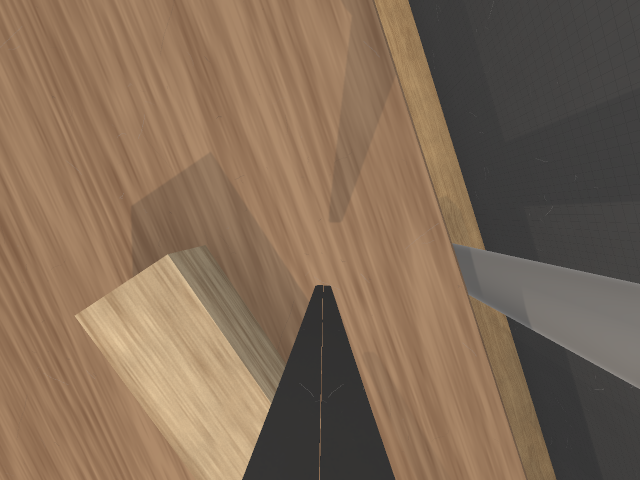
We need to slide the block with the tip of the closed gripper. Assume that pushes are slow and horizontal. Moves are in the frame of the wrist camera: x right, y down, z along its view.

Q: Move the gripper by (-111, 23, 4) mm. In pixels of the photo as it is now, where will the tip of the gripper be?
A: (124, 328)

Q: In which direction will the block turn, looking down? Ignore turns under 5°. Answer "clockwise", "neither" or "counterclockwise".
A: counterclockwise
